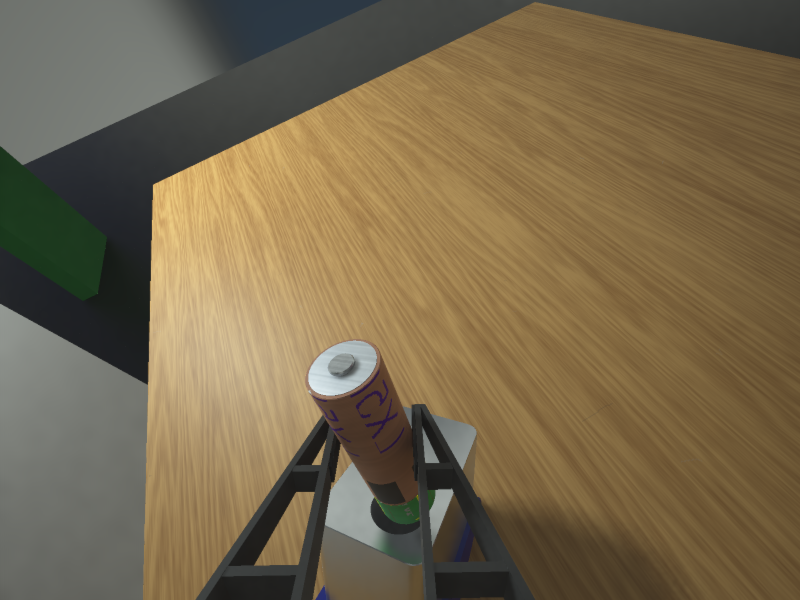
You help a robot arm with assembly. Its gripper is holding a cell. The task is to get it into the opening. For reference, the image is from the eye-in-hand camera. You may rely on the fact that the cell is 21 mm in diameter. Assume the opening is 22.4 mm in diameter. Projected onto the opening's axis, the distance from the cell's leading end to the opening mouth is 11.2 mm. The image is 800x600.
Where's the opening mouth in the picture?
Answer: (399, 507)
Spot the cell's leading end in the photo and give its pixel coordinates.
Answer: (407, 494)
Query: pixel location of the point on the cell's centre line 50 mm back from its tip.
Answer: (366, 412)
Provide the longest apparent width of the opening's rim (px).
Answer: 57 px
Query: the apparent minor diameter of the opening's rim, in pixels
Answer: 50 px
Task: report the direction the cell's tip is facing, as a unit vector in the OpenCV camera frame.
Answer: [0.26, 0.78, 0.57]
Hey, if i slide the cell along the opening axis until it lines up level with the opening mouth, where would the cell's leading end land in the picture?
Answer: (408, 516)
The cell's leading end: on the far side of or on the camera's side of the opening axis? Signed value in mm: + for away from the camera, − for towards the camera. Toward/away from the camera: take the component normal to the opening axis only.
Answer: -4
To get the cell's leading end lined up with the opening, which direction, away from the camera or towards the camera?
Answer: Away
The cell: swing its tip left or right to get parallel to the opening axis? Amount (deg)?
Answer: Left, 14°
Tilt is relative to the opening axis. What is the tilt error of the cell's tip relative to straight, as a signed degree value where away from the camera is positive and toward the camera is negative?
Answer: +15°
